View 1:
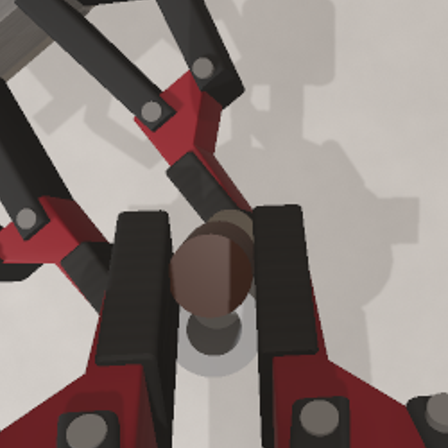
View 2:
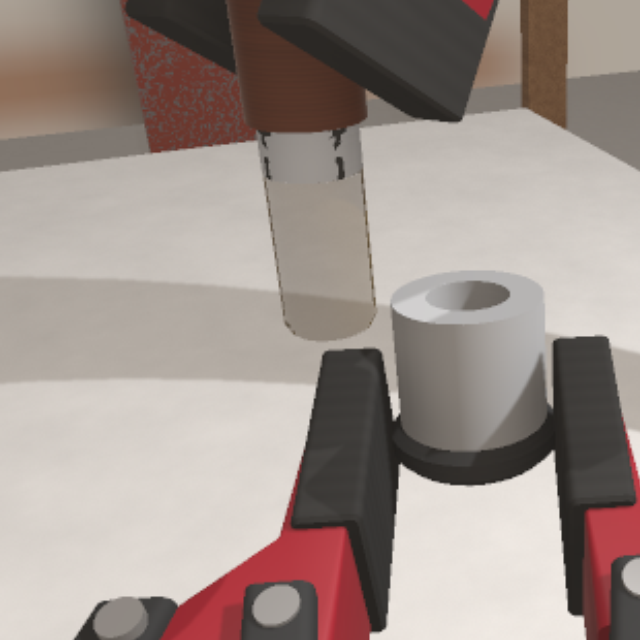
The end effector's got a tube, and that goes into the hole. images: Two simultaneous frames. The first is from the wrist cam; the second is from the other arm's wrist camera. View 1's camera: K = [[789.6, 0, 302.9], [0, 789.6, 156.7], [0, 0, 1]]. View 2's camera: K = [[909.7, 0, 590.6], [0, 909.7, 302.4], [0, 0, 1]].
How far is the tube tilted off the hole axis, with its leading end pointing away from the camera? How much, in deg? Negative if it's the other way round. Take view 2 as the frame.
4.6
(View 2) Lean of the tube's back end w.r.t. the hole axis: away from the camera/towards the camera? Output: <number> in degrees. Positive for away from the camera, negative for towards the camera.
-4.6
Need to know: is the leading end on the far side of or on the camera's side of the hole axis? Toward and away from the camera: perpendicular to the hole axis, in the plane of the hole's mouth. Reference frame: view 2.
Camera's side
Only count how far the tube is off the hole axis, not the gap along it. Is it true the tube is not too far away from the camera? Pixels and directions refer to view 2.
Yes
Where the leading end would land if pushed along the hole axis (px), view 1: (230, 232)
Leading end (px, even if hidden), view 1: (230, 235)
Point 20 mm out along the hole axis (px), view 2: (459, 152)
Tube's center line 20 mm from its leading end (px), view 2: (312, 165)
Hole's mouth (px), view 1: (214, 329)
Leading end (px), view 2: (331, 322)
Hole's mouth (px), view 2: (467, 295)
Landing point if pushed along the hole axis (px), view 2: (333, 338)
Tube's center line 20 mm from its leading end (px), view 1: (221, 252)
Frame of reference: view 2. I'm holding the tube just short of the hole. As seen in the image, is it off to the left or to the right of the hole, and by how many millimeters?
To the left, 17.6 mm
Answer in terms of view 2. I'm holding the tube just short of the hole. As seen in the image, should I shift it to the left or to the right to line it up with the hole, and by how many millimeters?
To the right, 17.6 mm
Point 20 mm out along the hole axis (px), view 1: (210, 364)
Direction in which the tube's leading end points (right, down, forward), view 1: [-0.01, -0.06, 1.00]
